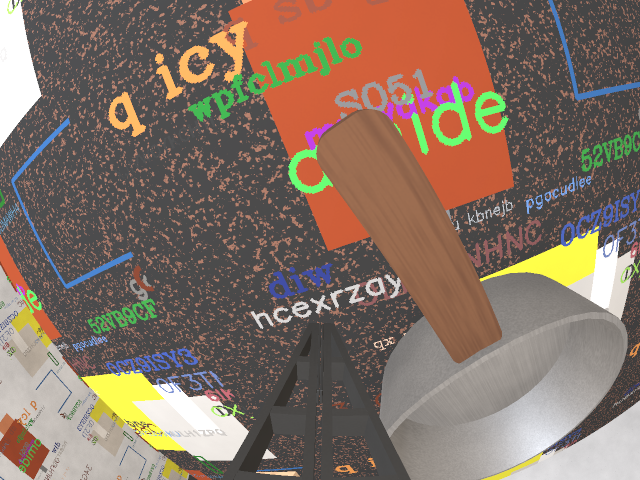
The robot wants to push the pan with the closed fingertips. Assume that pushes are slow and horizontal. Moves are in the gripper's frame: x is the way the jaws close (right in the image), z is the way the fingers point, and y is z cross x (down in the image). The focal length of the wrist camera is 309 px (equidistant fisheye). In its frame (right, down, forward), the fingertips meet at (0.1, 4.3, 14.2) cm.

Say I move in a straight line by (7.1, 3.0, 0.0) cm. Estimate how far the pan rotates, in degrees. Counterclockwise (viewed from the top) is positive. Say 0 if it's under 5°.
0

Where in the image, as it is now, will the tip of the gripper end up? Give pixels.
(447, 367)

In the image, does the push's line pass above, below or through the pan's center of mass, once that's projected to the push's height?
Through it
